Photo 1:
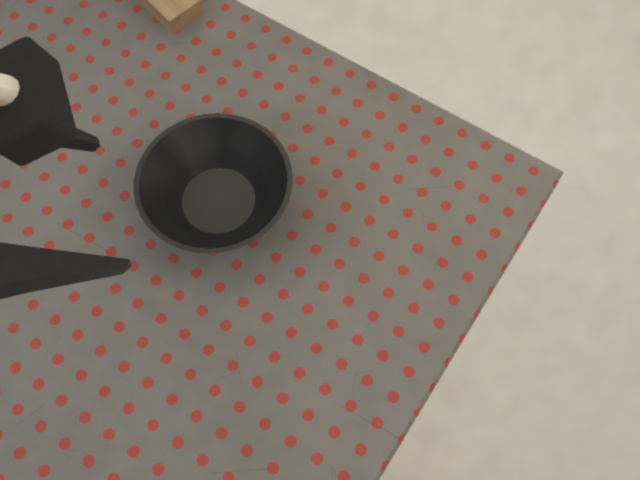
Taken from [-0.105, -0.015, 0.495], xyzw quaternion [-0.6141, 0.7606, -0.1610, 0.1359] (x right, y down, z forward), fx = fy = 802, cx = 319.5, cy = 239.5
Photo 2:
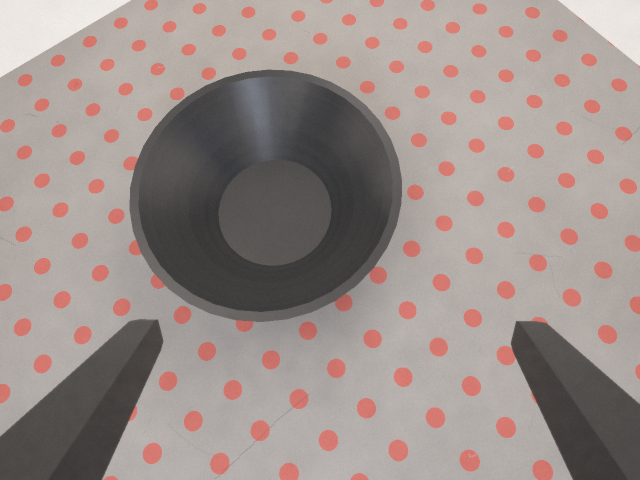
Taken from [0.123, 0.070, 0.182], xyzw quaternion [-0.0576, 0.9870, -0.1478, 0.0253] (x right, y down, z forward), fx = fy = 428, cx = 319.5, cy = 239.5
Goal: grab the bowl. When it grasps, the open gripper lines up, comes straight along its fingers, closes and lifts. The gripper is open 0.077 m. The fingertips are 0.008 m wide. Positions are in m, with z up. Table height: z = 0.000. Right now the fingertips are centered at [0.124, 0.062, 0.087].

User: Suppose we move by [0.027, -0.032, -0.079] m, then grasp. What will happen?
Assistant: It slips out as the fingers close.

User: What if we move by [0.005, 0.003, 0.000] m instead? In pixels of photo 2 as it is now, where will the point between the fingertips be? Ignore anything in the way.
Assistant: [310, 340]

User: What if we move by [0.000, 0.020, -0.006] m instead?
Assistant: [324, 425]

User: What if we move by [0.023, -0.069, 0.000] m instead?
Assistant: [279, 60]

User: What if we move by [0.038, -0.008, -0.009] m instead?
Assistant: [189, 282]

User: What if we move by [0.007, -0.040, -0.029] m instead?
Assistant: [327, 207]

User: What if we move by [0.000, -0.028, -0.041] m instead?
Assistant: [344, 257]

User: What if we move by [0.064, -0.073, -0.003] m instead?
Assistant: [138, 47]

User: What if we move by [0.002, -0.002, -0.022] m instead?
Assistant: [329, 331]
